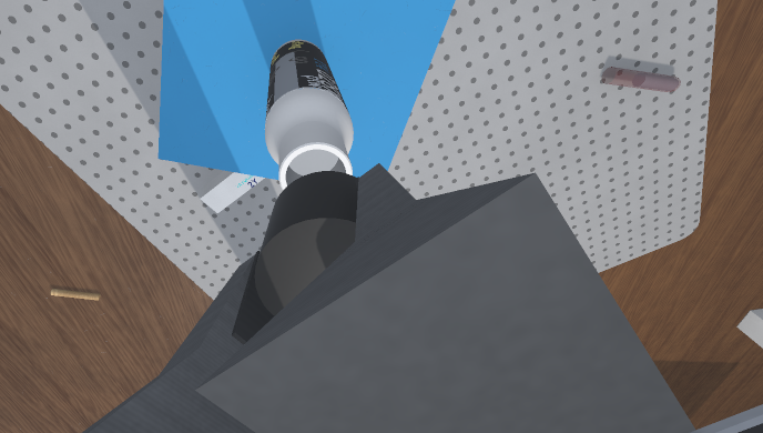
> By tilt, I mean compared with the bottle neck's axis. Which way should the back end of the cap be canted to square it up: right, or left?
It should be canted right.
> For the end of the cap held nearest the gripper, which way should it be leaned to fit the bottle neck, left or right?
right
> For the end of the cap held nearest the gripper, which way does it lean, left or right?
left
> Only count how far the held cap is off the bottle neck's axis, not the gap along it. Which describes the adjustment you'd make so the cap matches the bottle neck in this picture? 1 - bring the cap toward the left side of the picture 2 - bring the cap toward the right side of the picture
1
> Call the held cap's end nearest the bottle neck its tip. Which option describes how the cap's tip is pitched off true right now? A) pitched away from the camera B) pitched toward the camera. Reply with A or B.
A
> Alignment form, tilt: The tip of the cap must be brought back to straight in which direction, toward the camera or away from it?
The tip must be brought back 8° toward the camera.
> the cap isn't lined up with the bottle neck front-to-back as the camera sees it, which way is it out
forward, toward the camera
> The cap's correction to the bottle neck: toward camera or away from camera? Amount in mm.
Away from camera, 1 mm.
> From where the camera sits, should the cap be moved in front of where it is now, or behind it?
behind
